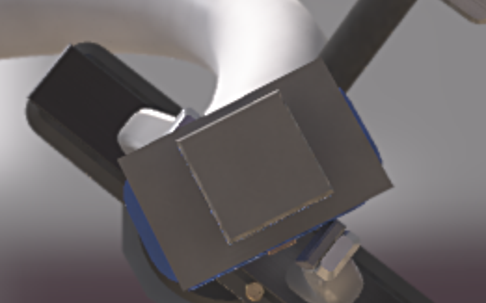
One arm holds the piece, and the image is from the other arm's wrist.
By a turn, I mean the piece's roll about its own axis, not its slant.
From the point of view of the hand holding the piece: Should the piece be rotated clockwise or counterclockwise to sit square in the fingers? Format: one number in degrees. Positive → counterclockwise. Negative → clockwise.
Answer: -25
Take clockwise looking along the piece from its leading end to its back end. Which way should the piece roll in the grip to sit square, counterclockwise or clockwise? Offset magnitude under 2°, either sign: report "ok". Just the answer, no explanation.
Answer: counterclockwise
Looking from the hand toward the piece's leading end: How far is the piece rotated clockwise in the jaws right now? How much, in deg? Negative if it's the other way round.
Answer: -25
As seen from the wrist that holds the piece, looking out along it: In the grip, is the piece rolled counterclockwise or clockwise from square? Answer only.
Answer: counterclockwise
